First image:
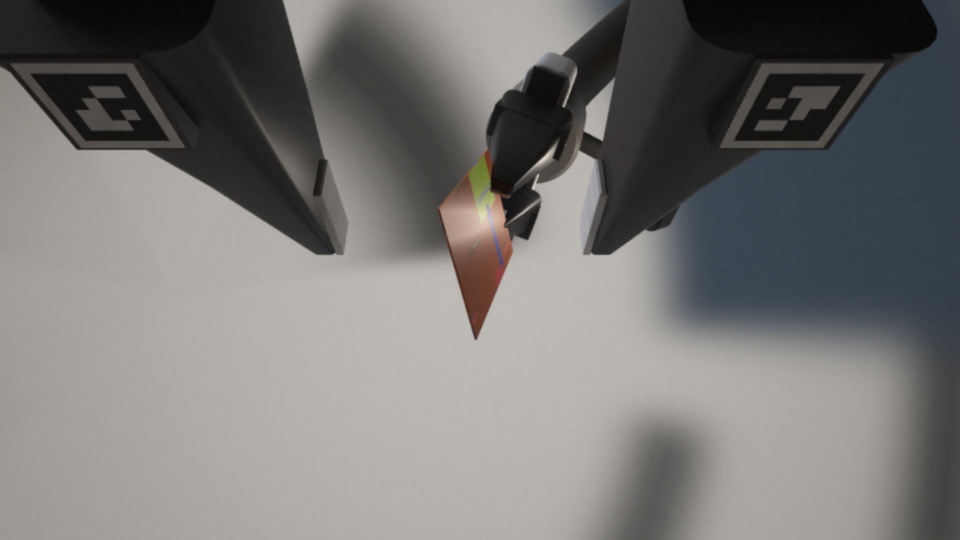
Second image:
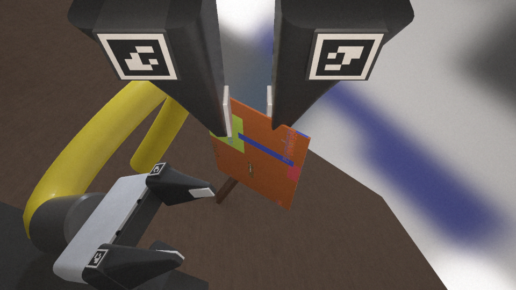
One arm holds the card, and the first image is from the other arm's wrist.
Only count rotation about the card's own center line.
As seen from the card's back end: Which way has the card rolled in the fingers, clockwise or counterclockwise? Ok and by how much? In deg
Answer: clockwise, 32°
